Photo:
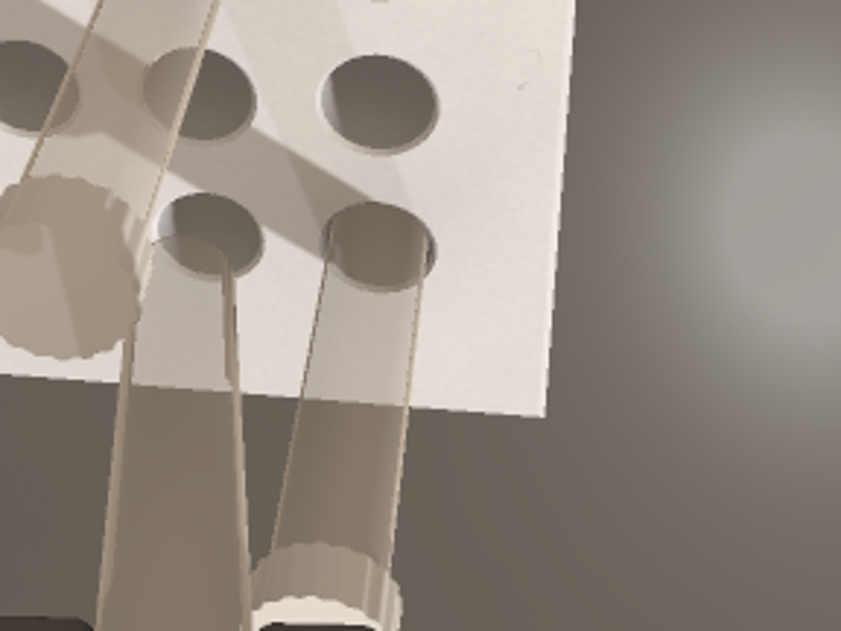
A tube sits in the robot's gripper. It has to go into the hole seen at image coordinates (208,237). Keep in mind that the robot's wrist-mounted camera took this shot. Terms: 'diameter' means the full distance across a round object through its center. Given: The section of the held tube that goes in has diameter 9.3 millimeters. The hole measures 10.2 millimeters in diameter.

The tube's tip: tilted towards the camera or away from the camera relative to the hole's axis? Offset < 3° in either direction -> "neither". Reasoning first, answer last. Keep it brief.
If it were straight, the tube would be seen about 42° from end-on
It's seen about 23° from end-on
Its back end leans 42 - 23 = 19° towards the camera, so its tip points away from the camera
=> away
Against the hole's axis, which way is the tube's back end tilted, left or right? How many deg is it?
6° right
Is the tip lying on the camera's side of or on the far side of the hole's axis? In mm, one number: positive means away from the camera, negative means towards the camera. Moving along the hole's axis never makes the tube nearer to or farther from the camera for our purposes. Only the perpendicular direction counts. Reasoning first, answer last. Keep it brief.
Tip at (182, 279), hole at (208, 237)
Gap along the axis ≈ 13.1 mm
Pushed straight in, it lands at (207, 190)
Its miss has a component of 45.0 px towards the camera
Scale that way ≈ 8.04 px/mm
Offset = 45.0 / 8.04 = 5.6 mm
=> -5.6
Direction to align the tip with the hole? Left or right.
right
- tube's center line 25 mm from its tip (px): (179, 407)
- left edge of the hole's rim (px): (157, 223)
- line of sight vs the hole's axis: 40°
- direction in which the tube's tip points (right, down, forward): [0.02, -0.32, 0.95]
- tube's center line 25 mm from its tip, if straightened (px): (122, 486)
